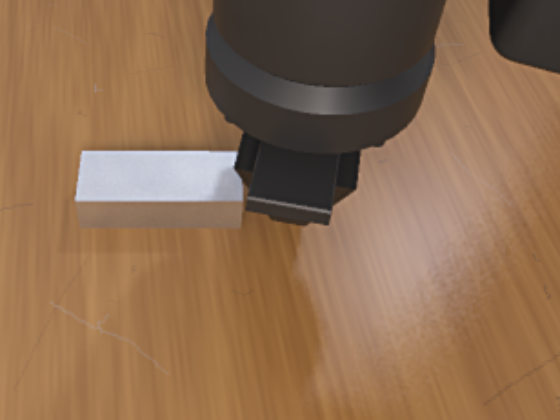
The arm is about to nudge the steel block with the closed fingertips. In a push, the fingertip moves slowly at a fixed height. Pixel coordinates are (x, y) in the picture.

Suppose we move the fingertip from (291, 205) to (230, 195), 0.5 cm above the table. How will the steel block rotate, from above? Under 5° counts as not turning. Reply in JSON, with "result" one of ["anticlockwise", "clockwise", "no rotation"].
{"result": "no rotation"}
